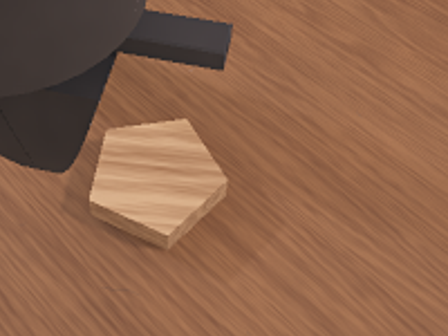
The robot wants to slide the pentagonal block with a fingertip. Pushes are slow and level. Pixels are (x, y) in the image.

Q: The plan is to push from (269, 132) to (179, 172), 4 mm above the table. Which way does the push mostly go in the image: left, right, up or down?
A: left

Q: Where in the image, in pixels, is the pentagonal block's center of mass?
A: (155, 178)

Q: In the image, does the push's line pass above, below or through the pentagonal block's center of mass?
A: Through it

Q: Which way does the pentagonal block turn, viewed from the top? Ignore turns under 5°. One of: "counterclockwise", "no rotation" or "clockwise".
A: no rotation
